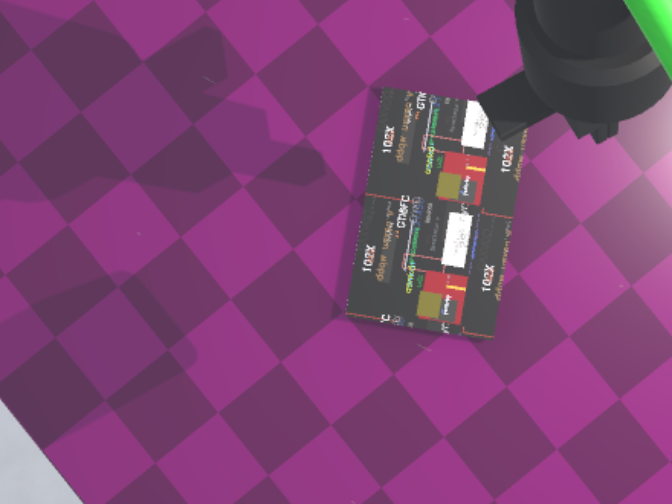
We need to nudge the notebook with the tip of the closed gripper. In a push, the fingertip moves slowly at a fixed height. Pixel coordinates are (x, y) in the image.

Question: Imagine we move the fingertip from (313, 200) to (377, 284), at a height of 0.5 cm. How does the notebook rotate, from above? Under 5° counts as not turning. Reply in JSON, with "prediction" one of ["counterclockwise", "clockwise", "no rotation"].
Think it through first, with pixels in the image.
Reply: In the image, it goes mostly down.
The center of mass is at (437, 213).
The push's line passes left of the center of mass.
Pushing down, left of the center of mass, turns it counterclockwise.
Answer: {"prediction": "counterclockwise"}
